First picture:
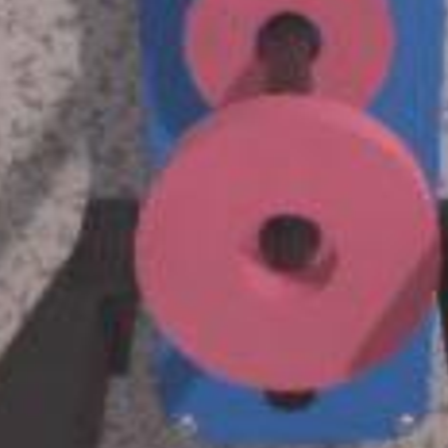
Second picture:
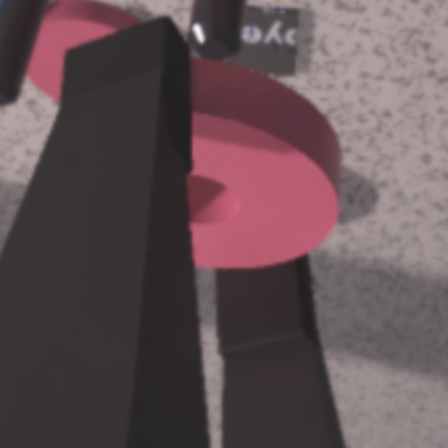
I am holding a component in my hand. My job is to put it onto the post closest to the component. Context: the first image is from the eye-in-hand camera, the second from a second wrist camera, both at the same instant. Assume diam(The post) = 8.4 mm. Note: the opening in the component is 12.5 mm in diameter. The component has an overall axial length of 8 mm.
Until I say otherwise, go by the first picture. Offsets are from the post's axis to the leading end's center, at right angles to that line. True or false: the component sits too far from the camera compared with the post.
True
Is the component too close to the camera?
No.
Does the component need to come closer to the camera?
Yes.
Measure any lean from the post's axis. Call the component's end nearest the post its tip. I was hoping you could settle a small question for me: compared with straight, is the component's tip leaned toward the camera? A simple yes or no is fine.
No
